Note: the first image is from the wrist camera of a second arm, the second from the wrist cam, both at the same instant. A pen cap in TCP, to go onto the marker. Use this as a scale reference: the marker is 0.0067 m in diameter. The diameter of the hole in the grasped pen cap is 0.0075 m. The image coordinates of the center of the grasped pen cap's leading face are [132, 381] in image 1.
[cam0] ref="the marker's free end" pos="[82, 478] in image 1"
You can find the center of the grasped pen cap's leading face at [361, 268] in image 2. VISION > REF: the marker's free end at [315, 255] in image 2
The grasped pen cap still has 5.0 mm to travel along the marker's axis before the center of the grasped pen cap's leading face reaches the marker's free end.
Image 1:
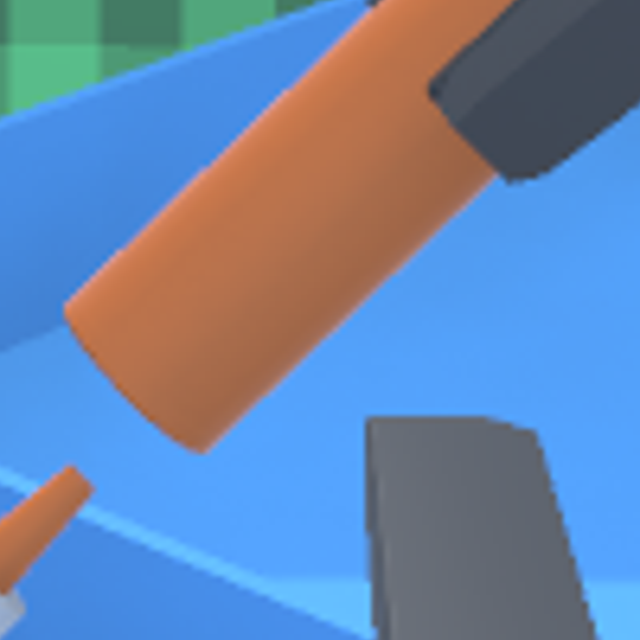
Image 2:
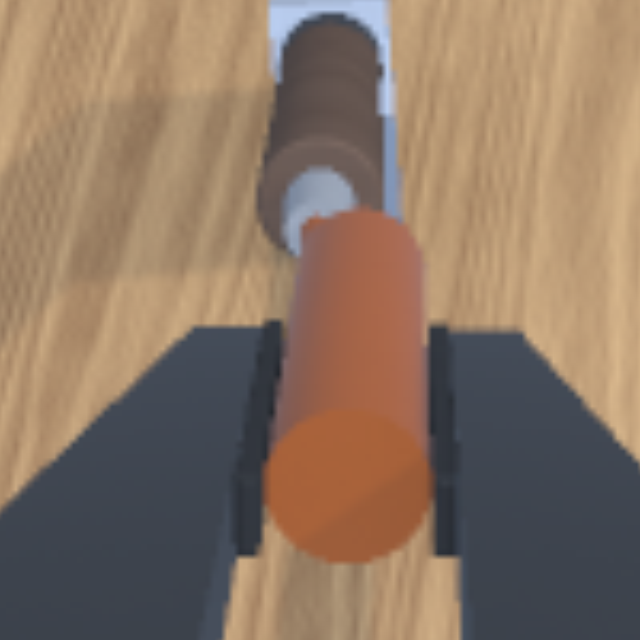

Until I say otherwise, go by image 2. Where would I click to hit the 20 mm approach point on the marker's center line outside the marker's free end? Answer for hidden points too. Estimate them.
[310, 326]

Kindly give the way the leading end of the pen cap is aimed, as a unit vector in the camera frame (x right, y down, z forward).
[0.01, -0.29, 0.96]

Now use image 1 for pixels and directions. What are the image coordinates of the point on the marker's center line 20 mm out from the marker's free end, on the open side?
[350, 215]

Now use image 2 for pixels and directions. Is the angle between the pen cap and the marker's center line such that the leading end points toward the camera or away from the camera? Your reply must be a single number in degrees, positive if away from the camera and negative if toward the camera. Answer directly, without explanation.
0

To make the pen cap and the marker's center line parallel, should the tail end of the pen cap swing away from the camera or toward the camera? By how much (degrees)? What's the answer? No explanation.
0°

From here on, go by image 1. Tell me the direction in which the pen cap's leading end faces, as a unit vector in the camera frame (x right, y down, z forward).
[-0.72, 0.69, 0.11]

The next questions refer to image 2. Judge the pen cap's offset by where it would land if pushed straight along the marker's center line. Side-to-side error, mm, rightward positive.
4.1 mm

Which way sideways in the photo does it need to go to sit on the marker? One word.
left

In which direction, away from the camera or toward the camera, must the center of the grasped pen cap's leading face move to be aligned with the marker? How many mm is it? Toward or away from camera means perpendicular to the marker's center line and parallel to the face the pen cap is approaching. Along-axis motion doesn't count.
0.5 mm away

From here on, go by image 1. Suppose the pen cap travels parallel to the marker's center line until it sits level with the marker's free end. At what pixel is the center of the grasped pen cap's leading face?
[67, 445]

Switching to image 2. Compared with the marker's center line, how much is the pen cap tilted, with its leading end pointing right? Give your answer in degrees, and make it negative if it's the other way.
1

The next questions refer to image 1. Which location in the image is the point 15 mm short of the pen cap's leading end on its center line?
[332, 189]

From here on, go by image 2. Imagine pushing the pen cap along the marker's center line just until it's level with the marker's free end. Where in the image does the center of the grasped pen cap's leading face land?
[361, 252]

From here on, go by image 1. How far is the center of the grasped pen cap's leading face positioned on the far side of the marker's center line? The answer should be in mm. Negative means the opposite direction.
3.7
